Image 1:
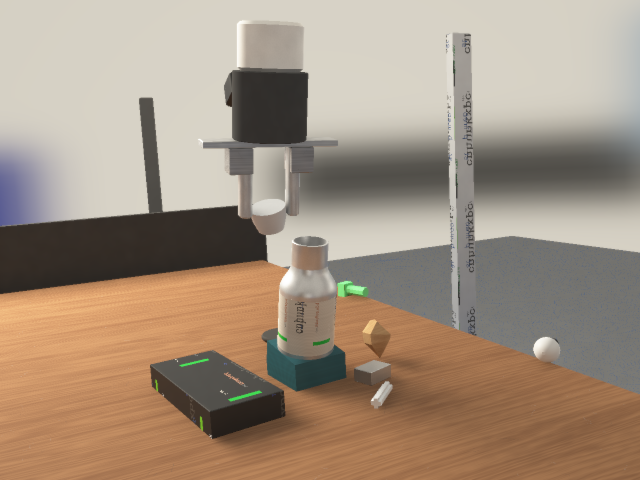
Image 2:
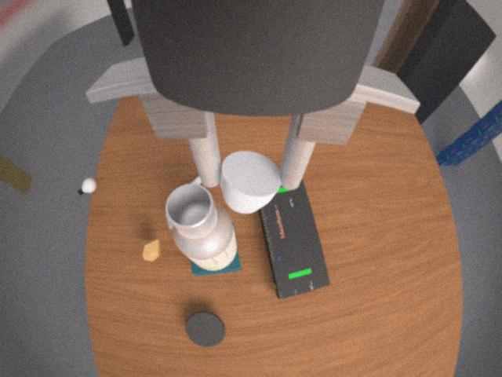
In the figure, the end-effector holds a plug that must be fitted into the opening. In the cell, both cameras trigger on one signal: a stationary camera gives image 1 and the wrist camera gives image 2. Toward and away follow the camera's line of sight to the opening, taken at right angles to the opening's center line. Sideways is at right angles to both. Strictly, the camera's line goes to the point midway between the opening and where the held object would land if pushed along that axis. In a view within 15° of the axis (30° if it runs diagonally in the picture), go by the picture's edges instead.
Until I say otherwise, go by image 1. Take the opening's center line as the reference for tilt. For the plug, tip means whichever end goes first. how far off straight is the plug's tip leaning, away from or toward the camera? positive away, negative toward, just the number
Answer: +12.4°
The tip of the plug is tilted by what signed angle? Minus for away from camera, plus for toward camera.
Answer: -12.4°
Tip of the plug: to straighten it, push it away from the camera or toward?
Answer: Toward
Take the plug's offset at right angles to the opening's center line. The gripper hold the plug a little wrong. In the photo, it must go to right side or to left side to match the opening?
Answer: Right side
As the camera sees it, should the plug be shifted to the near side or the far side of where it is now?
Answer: the far side
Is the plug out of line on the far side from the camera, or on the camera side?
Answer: On the camera side, 12.3 mm.
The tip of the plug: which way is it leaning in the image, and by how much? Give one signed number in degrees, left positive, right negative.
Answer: -10.7°
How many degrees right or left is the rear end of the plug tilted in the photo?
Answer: 10.7° left.
